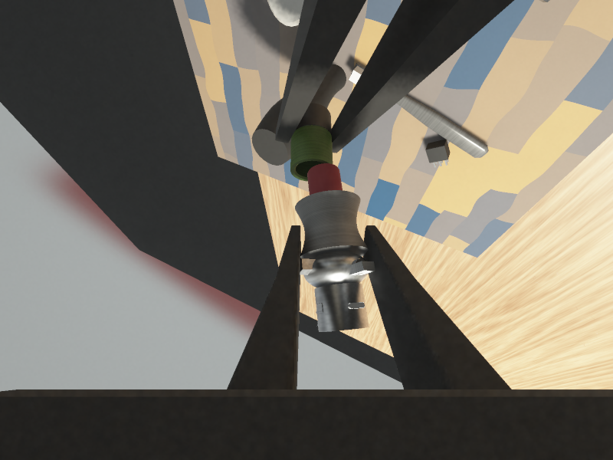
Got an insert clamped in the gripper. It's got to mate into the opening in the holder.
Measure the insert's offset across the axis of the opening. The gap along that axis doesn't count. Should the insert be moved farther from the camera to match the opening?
Yes

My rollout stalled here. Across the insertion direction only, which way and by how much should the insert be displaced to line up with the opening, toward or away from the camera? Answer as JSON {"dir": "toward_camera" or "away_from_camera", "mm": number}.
{"dir": "away_from_camera", "mm": 2.4}

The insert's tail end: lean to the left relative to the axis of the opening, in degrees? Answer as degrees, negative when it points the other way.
-5.2

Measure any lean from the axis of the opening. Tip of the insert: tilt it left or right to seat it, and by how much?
Right by 5.2°

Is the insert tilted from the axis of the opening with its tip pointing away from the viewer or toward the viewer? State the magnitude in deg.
0.4° toward

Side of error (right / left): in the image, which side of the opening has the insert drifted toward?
Right

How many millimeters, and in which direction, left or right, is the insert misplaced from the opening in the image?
5.6 mm, right

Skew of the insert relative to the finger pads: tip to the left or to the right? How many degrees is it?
5.4° left
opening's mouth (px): (311, 170)
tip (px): (323, 172)
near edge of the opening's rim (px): (311, 161)
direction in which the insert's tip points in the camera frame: [-0.09, -0.94, 0.33]
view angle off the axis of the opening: 58.5°
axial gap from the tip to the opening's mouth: 2.2 mm
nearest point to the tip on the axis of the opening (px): (311, 174)
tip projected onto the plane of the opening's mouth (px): (323, 167)
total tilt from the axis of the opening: 5.2°
